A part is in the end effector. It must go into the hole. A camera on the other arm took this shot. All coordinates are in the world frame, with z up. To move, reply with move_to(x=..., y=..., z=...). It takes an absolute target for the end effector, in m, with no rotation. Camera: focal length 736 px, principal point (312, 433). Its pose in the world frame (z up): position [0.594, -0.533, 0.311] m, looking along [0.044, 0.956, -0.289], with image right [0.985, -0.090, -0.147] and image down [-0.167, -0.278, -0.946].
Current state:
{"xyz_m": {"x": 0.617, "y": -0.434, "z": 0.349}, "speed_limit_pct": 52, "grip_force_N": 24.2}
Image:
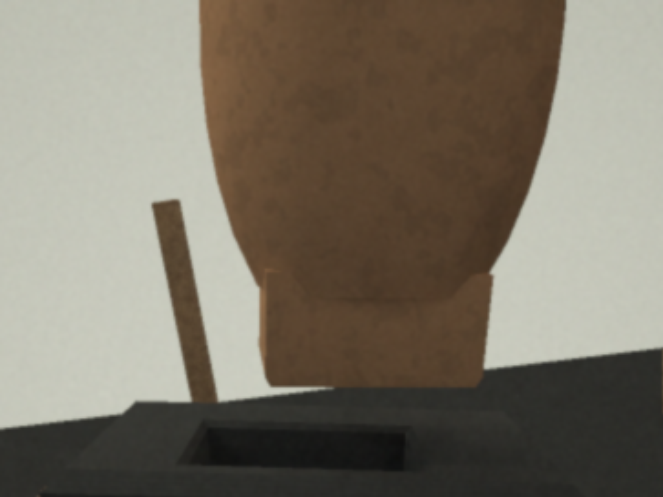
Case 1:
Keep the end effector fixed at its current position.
move_to(x=0.617, y=-0.434, z=0.349)

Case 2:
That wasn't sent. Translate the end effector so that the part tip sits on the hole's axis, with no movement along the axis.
move_to(x=0.609, y=-0.435, z=0.350)
